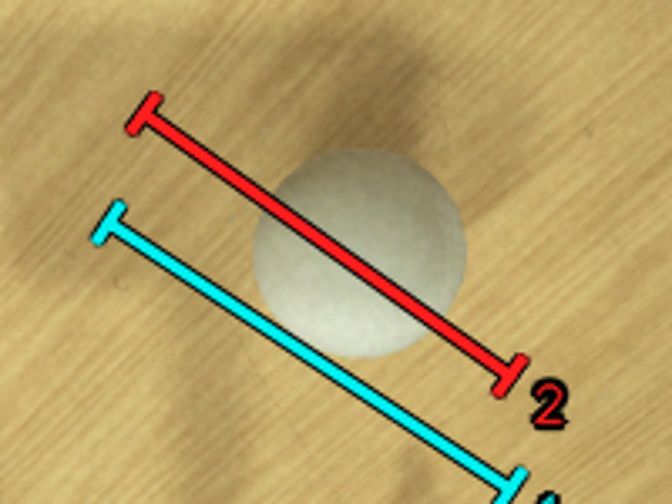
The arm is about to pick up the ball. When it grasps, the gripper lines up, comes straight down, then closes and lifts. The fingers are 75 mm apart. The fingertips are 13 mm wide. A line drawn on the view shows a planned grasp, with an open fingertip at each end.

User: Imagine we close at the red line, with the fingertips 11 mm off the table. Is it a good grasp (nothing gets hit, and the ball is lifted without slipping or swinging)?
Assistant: Yes
